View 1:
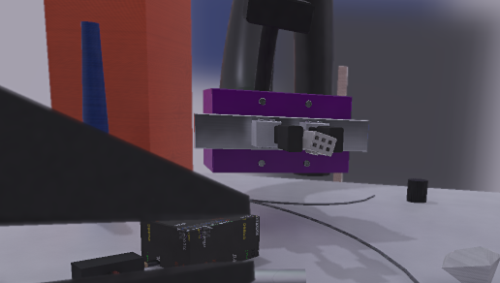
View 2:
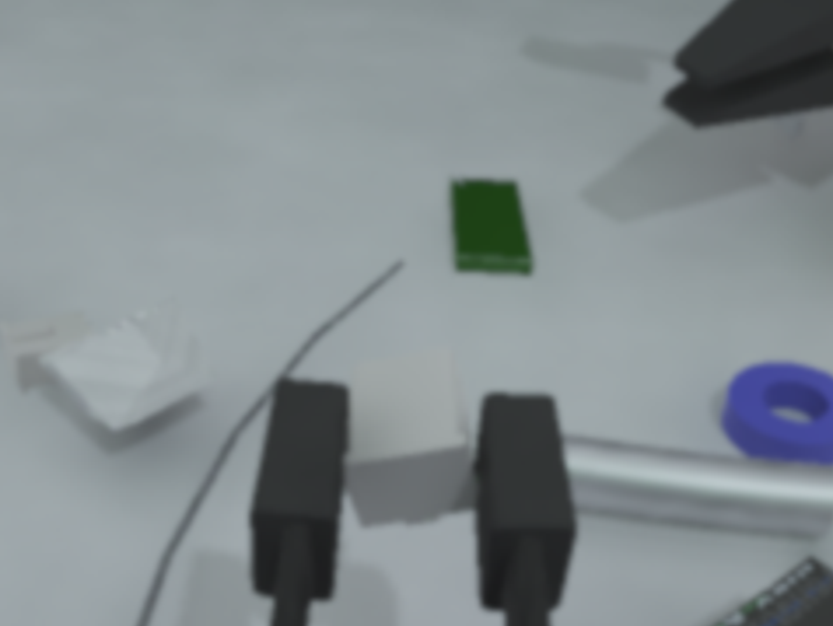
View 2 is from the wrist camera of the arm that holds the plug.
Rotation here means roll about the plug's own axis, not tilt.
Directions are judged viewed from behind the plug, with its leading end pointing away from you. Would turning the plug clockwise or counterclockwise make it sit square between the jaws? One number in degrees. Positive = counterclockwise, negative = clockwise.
-17
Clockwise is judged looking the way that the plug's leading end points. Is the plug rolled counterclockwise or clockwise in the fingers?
counterclockwise
